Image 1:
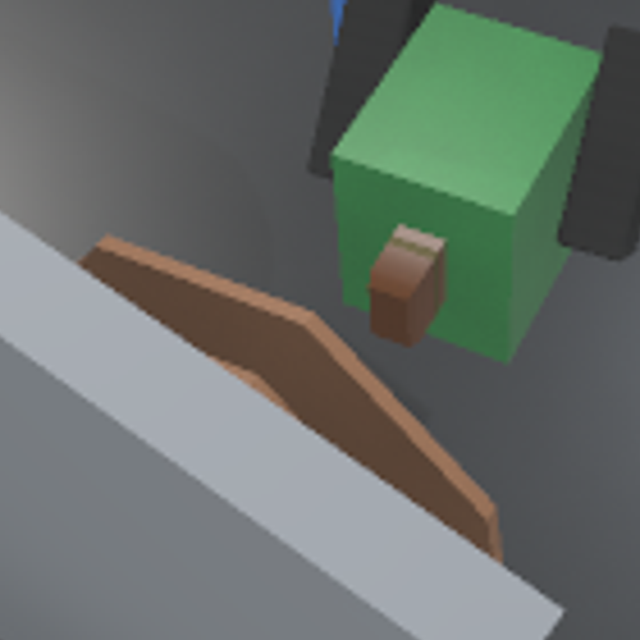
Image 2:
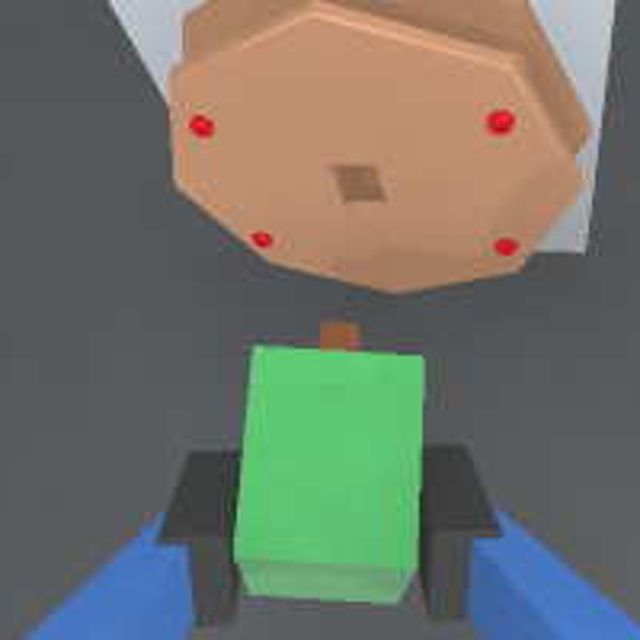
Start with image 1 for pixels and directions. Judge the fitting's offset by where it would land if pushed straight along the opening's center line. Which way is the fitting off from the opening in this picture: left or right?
left
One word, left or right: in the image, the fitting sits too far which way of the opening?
left
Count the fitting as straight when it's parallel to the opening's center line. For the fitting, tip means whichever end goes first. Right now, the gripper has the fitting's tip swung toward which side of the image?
Right
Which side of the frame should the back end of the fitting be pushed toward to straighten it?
Right
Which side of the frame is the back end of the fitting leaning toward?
Left
